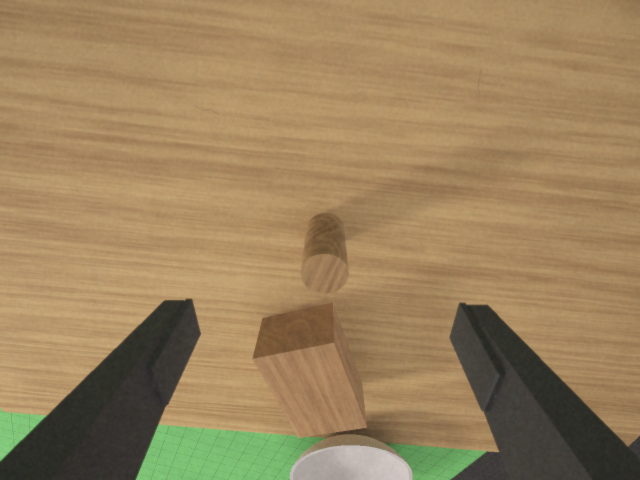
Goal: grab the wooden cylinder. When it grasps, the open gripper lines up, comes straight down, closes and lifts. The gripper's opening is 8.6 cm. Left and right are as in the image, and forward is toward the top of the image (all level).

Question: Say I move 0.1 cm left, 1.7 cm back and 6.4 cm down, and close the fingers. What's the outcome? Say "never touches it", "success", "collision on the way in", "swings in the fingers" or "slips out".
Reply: success
